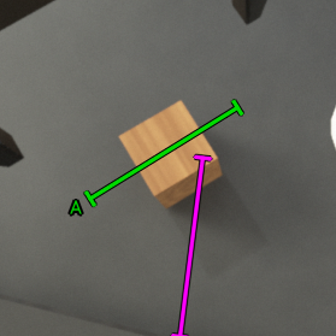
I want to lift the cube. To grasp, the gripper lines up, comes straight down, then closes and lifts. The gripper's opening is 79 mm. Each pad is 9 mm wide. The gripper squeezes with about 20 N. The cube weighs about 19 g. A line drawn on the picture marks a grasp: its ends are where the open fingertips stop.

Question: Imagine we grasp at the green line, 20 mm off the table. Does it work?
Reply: Yes.
